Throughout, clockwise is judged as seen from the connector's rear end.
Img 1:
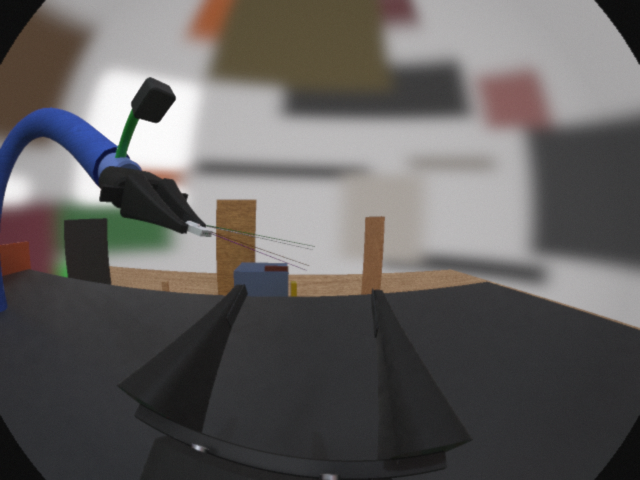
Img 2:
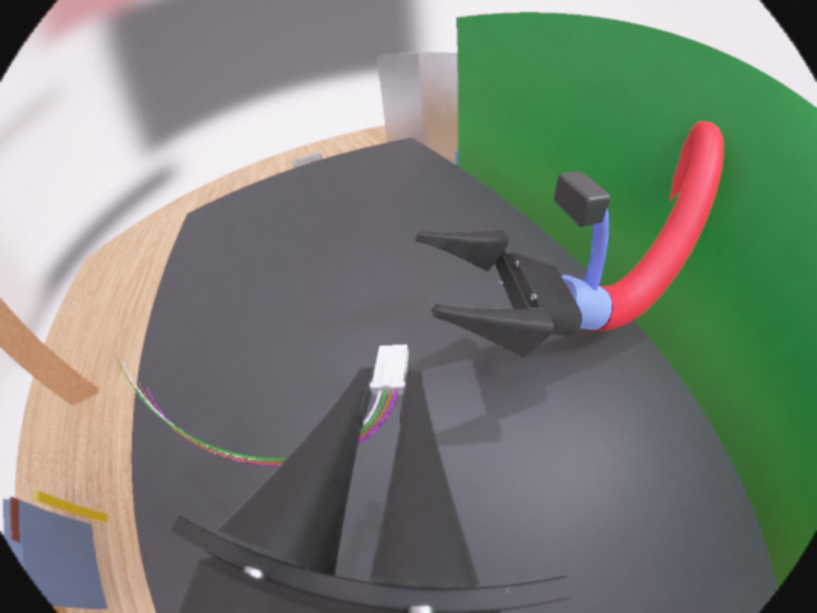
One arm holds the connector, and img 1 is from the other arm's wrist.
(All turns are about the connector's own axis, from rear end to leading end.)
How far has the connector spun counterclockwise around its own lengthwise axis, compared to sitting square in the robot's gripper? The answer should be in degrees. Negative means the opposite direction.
5
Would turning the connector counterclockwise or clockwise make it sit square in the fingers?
Clockwise
